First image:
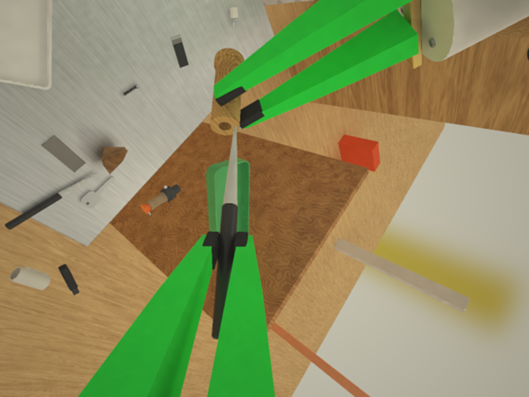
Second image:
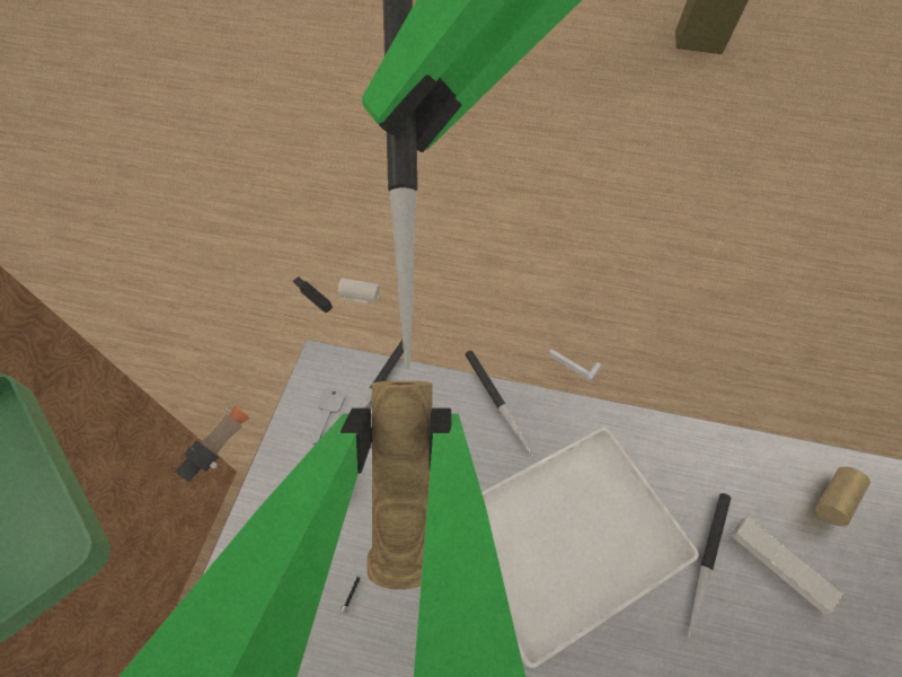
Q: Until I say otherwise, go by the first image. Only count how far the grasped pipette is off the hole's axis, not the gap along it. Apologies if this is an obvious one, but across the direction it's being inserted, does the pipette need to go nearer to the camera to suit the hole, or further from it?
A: further

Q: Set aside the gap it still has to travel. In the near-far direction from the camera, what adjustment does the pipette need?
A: Move it farther from the camera.

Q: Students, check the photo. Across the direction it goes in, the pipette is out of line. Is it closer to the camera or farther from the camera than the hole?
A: Closer

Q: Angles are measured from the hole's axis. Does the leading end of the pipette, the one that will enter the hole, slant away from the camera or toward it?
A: toward

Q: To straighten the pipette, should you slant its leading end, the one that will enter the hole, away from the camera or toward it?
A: away

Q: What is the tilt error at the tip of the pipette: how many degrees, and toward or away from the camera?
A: 3° toward the camera

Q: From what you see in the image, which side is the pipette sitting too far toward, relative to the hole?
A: The right

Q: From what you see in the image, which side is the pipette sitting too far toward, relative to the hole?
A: The right

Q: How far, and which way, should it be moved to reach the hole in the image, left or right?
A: 6.5 mm left
